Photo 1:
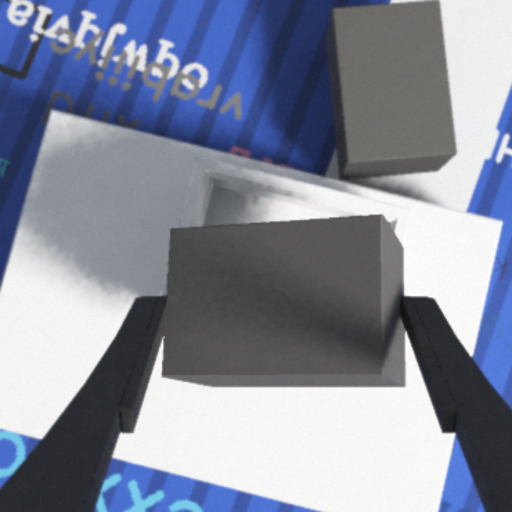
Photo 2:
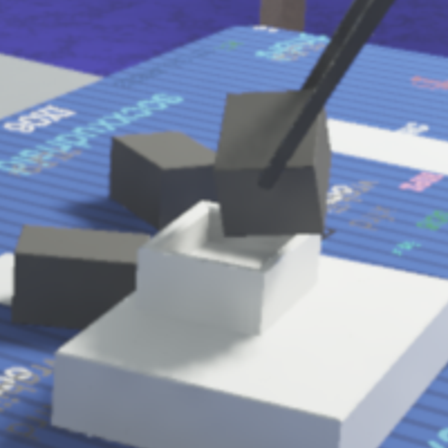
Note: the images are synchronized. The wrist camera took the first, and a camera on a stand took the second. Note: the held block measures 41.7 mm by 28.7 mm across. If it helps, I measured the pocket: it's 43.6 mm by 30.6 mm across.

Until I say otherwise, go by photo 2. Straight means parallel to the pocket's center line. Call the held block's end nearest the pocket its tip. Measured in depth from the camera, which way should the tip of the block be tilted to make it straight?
Toward the camera
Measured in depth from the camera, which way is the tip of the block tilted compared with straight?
Away from the camera
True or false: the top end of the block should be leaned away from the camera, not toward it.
True
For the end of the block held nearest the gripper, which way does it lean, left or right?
left
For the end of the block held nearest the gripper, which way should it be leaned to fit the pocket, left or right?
right
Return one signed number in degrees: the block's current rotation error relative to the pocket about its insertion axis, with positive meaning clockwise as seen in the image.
-14
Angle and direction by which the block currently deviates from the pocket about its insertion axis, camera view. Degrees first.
14° counterclockwise
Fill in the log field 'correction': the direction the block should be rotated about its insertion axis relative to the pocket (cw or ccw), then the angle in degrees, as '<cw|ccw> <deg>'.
cw 14
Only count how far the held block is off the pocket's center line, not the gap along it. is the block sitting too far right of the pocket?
yes
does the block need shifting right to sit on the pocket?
no
